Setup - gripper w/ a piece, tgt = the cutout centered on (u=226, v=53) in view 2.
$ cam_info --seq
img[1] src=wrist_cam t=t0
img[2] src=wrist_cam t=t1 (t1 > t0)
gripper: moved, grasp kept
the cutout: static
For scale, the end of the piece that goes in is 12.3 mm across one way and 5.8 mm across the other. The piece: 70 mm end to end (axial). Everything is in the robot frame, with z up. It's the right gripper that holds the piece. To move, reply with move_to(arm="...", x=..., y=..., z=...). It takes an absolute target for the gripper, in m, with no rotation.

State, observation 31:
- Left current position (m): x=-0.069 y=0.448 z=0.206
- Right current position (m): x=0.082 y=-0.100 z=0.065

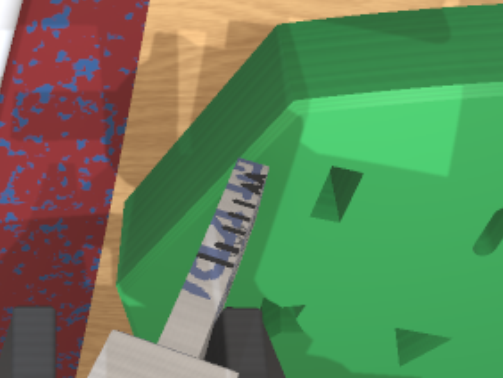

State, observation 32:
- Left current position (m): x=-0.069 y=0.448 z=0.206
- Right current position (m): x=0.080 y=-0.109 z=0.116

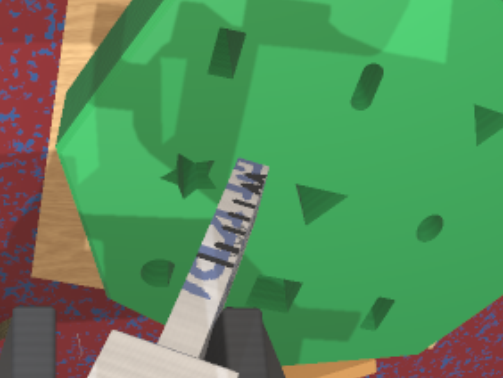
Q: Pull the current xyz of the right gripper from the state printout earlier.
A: x=0.080 y=-0.109 z=0.116
